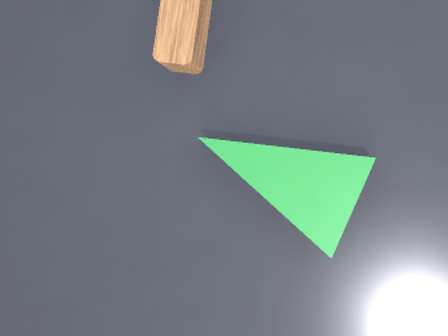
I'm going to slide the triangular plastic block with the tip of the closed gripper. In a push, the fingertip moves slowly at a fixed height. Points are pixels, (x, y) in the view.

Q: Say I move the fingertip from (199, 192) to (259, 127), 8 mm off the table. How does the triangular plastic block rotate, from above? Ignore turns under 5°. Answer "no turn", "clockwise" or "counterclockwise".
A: clockwise
